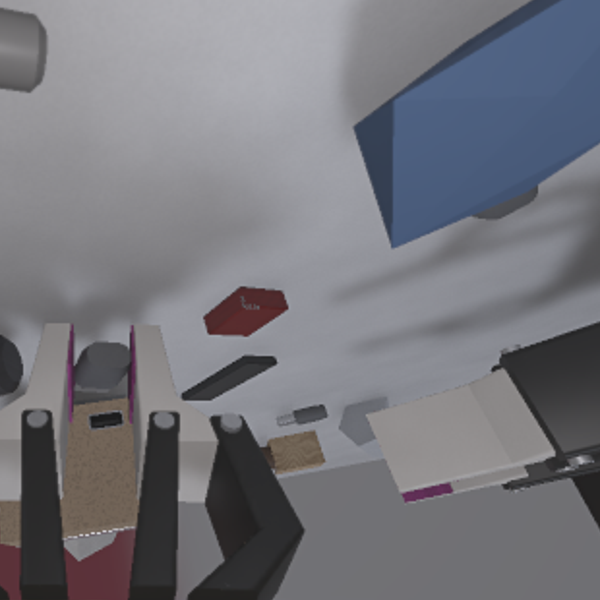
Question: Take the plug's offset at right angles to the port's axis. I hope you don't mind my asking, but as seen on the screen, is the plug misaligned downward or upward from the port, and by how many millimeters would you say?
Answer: Upward, 2.9 mm

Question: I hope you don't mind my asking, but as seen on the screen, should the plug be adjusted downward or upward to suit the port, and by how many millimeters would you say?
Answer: Downward, 2.9 mm

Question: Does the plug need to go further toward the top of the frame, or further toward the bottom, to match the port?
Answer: Further toward the bottom

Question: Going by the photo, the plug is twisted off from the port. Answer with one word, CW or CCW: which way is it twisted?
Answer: CW

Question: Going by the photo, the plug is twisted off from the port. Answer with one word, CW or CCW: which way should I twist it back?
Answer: CCW

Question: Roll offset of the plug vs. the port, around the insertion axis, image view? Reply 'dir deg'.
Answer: cw 9.3

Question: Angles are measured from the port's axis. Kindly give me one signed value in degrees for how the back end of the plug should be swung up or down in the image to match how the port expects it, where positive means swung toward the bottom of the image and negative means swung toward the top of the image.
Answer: -2.3°

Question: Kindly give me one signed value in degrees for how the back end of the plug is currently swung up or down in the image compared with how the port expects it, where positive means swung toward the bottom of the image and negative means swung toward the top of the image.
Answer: +2.3°

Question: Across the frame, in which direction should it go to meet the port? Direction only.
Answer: right

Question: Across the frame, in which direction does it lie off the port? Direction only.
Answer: left

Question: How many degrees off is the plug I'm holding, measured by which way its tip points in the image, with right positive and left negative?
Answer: -10.7°

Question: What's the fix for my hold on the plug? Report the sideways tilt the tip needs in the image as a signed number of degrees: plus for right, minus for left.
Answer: 10.7°
